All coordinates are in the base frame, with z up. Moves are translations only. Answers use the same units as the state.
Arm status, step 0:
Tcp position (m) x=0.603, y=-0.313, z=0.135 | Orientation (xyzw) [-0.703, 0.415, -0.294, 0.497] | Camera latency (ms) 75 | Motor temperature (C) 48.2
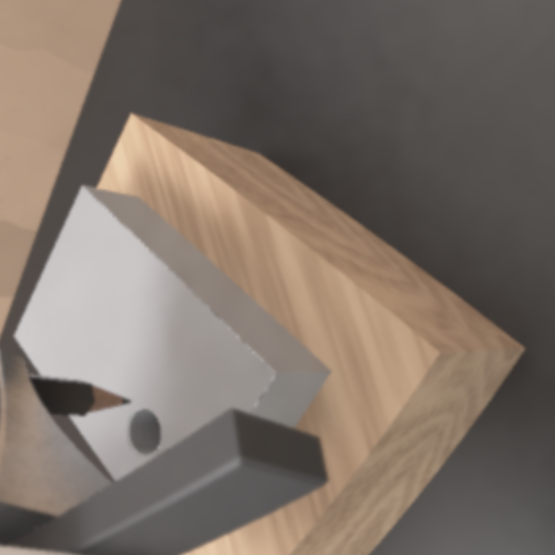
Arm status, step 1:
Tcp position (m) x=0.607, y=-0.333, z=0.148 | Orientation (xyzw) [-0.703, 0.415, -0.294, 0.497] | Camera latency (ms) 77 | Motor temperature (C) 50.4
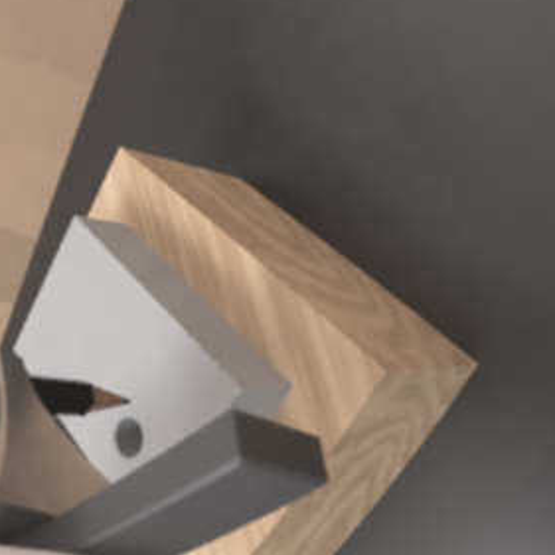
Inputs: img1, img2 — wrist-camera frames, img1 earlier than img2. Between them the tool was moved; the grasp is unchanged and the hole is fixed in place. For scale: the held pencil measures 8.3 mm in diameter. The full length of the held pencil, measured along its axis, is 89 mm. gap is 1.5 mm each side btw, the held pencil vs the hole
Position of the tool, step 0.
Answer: x=0.603, y=-0.313, z=0.135
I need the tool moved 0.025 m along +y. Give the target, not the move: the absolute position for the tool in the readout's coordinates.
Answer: x=0.607, y=-0.308, z=0.148
